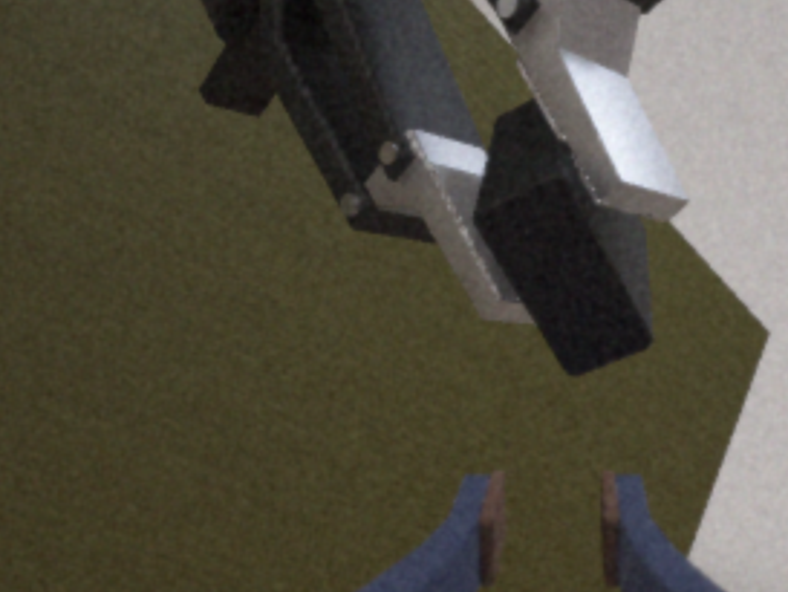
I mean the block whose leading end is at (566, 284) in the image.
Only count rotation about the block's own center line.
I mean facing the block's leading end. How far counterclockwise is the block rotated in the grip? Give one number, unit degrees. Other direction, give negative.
-22
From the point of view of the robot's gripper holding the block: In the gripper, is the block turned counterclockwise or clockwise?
counterclockwise
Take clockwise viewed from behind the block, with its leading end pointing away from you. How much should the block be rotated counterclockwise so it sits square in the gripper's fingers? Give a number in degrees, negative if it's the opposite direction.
-22
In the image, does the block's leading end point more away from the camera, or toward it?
toward
